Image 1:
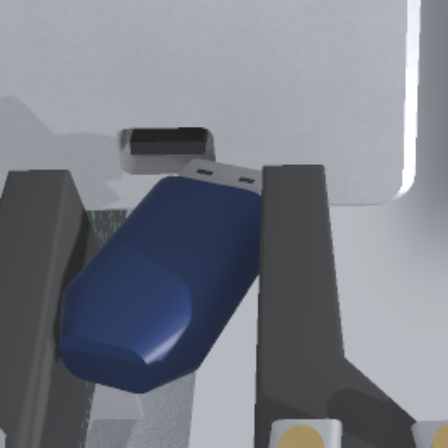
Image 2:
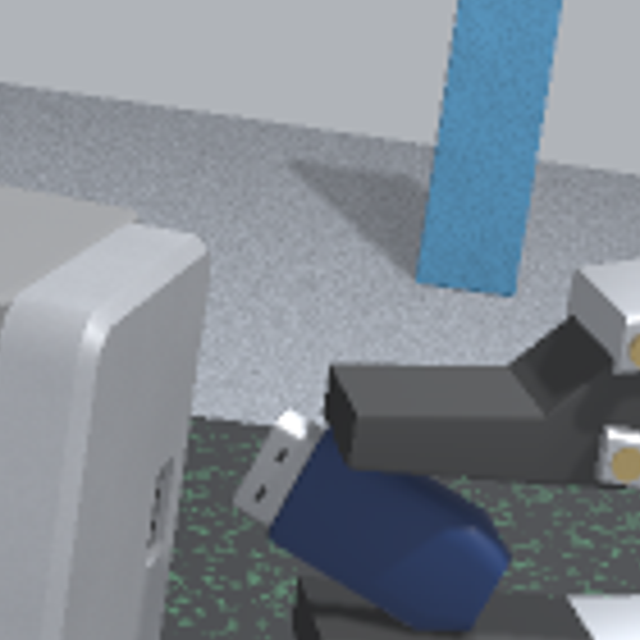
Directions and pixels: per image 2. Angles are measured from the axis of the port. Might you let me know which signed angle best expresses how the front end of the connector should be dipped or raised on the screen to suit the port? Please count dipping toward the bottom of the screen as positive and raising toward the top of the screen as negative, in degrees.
+19°
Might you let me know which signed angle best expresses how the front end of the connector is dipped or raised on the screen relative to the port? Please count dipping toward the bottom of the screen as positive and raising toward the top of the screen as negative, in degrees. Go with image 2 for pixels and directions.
-19°
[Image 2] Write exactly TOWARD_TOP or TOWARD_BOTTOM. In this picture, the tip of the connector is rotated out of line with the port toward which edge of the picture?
TOWARD_TOP
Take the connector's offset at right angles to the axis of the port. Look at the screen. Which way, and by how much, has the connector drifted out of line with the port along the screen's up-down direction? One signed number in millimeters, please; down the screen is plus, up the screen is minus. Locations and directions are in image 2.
-10.1 mm
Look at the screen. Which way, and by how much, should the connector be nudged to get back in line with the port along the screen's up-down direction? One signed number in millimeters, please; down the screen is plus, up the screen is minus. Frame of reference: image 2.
+10.1 mm
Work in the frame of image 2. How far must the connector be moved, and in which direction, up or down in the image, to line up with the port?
10.1 mm down
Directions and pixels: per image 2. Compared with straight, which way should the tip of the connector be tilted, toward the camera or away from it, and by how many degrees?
Away from the camera, 6°
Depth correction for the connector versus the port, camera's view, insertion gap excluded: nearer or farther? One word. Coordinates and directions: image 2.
farther
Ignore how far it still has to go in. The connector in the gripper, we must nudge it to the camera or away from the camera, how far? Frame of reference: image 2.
Away from the camera, 6.4 mm.
